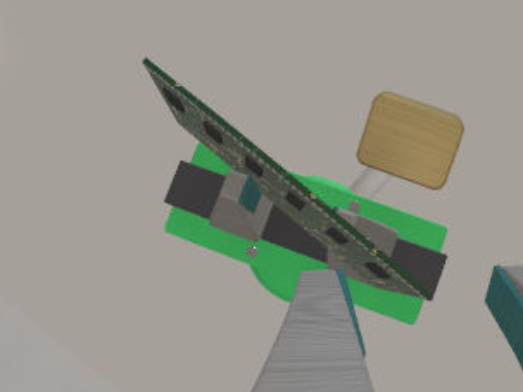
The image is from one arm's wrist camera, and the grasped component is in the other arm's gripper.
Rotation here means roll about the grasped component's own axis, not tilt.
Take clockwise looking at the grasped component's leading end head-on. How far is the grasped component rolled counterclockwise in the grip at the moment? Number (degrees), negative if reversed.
-19

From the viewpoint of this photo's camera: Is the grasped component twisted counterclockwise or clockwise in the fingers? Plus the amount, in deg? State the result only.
clockwise, 19°

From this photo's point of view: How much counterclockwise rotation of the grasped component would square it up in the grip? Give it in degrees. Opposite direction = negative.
+19
